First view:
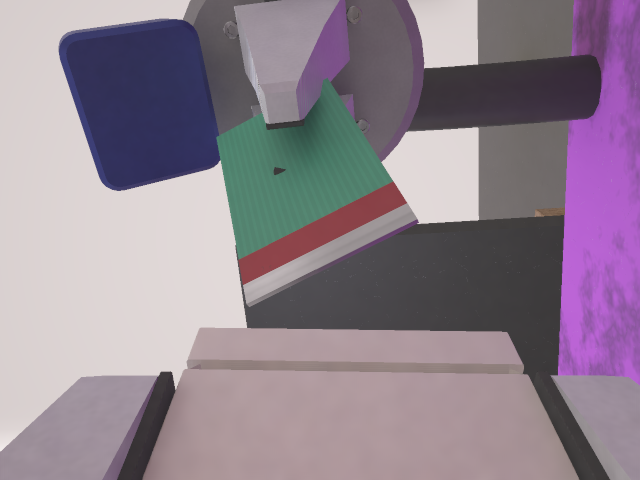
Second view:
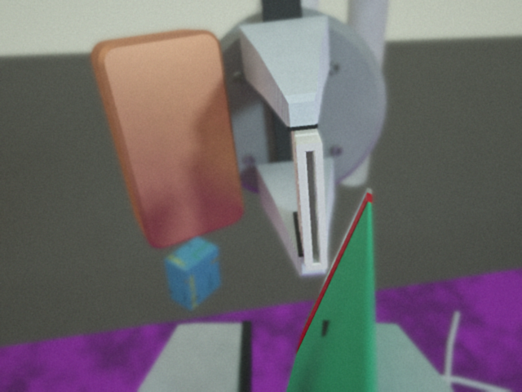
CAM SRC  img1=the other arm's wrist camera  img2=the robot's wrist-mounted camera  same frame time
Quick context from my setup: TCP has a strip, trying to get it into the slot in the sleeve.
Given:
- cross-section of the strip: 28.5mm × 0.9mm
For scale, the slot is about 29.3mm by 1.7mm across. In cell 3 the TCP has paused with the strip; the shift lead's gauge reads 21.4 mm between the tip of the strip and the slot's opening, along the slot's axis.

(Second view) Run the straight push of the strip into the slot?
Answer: No. Swing the strip's tail end 10.0° right and 17.4° away from the camera, pivoting on its tip. Roll it 25.0° counterclockwise, as seen from its tail end. Shift the strip 2.2 mm left and 1.9 mm away from the camera. Then guide it straight in.
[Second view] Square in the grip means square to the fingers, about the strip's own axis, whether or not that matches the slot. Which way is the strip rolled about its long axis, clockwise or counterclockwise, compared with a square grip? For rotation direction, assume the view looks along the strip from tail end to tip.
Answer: clockwise
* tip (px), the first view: (331, 263)
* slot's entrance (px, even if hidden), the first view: (351, 349)
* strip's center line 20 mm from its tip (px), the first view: (302, 188)
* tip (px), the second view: (336, 259)
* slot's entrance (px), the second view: (313, 211)
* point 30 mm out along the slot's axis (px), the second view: (333, 304)
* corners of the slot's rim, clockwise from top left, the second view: (305, 152), (313, 151), (319, 263), (313, 264)
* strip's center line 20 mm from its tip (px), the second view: (324, 316)
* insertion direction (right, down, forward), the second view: [0.00, -0.46, 0.89]
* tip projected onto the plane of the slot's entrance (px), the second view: (321, 202)
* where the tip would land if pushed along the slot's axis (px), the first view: (331, 362)
